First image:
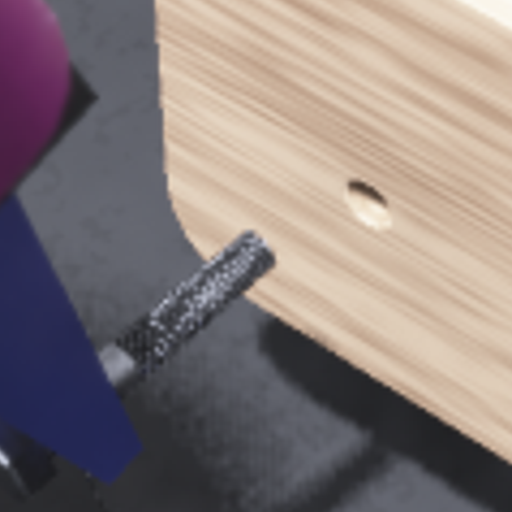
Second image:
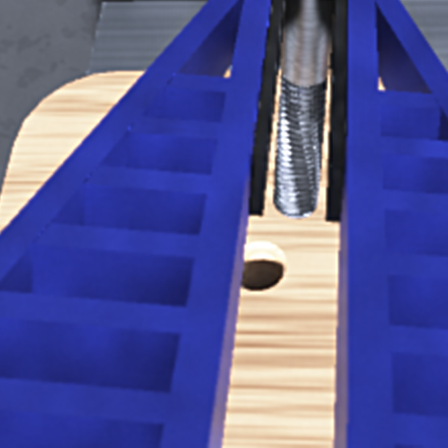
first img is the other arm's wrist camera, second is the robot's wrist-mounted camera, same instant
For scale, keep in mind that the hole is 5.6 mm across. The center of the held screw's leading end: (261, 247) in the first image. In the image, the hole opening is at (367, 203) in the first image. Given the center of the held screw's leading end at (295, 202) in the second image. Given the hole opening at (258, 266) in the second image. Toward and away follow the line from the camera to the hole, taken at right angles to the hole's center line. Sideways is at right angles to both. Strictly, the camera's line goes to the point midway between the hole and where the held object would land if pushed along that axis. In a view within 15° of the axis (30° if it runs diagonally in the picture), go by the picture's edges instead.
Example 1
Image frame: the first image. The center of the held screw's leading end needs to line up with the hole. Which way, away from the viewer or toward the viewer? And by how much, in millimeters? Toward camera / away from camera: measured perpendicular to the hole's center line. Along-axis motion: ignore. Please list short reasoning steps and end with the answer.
The first image: tip at (261, 247), hole at (367, 203)
The second image: tip at (295, 202), hole at (258, 266)
Let g be the gap along the axis, d the offset away from the first image's camera, and s the offset to the right in the first image
s ≈ -4.6 mm
In the first image it looks 10.8 mm out along the axis: 0.86 g + 0.51 d = 10.8
In the second image it looks 5.0 mm across the axis (right is positive): 0.64 d - 0.77 s = 5.0
Solving: g = 11.2 mm, d = 2.3 mm
Answer: 2.3 mm toward

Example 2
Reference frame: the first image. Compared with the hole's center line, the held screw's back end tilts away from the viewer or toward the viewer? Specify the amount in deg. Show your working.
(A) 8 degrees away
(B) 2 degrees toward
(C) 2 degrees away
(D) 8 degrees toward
Tip at (261, 247)
30 mm back along its center line: (43, 433)
If it were straight, that would be at (69, 439)
The difference has a component of 18.2 px away from the viewer
At about 4.09 px/mm, that's 18.2 / 4.09 = 4.4 mm
Its back end leans asin(4.4 / 30) = 8° that way, so its tip points toward the viewer
Answer: A
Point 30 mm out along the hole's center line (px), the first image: (182, 392)
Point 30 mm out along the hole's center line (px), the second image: (227, 82)
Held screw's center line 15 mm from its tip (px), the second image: (302, 98)
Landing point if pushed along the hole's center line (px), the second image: (304, 266)
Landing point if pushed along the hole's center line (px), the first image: (328, 180)

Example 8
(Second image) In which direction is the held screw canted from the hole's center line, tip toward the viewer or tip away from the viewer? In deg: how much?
4 degrees toward

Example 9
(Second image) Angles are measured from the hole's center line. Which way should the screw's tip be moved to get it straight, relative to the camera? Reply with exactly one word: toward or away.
away
